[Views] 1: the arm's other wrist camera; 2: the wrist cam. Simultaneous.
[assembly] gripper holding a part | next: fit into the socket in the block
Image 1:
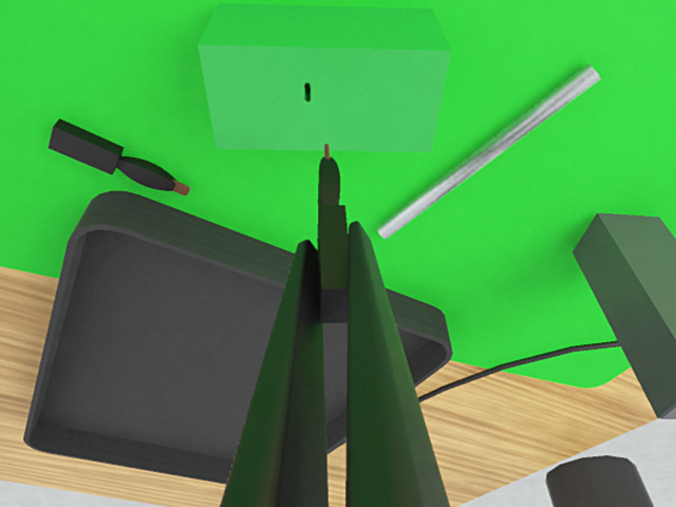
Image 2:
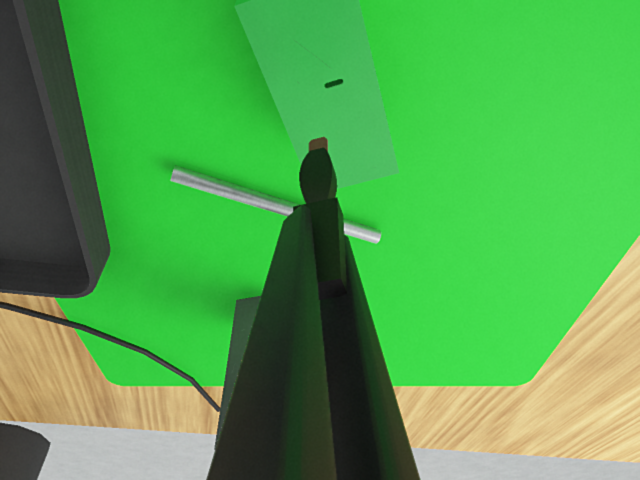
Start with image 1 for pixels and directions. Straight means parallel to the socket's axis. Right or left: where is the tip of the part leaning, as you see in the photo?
left
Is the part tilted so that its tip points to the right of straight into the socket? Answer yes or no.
no
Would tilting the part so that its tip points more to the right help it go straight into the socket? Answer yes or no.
yes
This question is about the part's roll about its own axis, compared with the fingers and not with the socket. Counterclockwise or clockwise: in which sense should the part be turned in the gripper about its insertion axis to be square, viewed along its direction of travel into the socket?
Counterclockwise
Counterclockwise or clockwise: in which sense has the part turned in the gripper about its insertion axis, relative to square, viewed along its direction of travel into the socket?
Clockwise
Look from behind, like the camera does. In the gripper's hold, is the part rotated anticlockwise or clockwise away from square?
It's rotated clockwise by 30 degrees.
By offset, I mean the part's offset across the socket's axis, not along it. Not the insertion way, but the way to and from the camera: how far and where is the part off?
5.7 mm too far from the camera
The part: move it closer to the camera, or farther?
Closer
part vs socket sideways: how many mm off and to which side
5.0 mm, right
